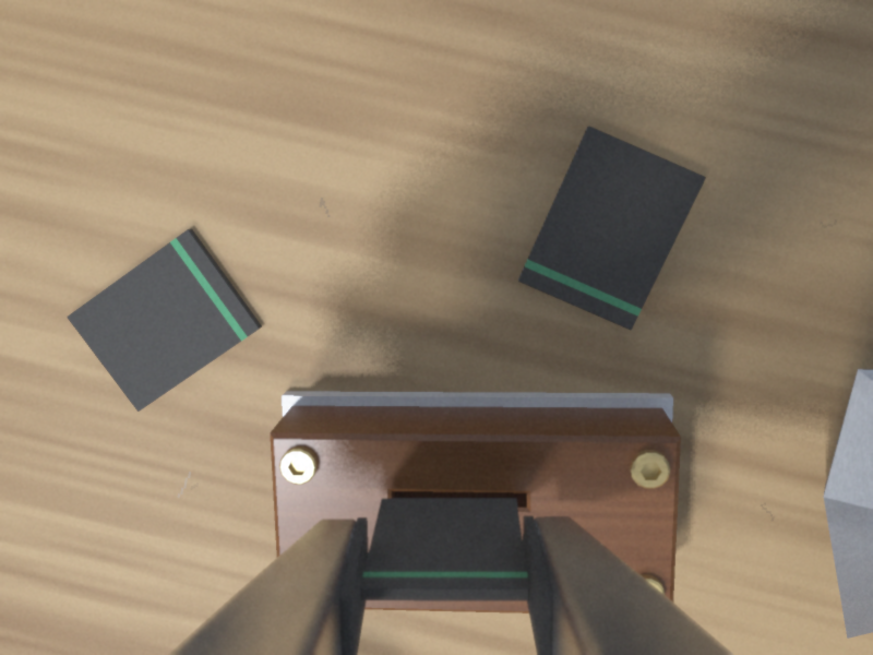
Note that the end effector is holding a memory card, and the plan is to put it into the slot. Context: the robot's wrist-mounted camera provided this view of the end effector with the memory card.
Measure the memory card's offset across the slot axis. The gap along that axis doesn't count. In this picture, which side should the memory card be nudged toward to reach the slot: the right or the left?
It should be nudged toward the right.
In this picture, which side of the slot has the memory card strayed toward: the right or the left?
It has strayed toward the left.
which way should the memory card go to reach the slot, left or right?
right
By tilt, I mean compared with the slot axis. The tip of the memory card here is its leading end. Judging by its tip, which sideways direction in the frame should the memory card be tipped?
Right
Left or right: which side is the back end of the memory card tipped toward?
Right
